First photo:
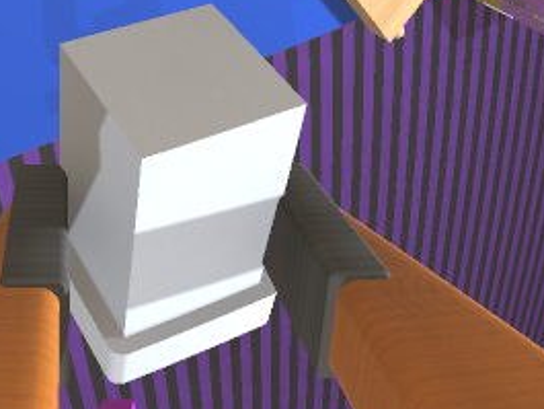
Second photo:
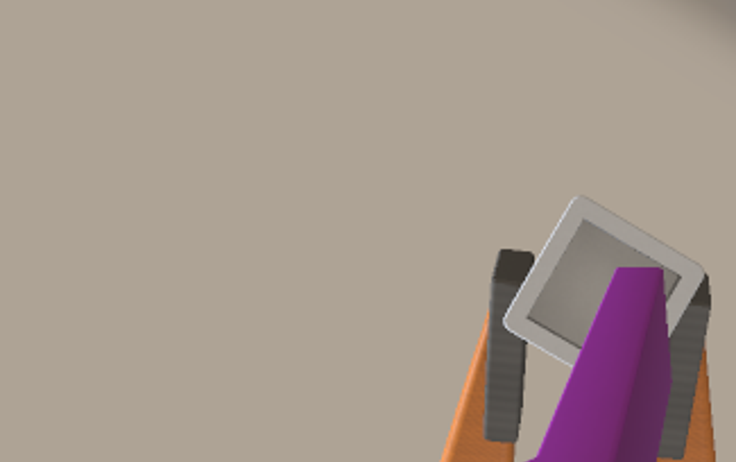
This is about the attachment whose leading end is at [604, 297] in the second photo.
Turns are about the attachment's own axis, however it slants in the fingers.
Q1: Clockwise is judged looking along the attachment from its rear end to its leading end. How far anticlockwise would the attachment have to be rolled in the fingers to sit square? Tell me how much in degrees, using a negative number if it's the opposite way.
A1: -24
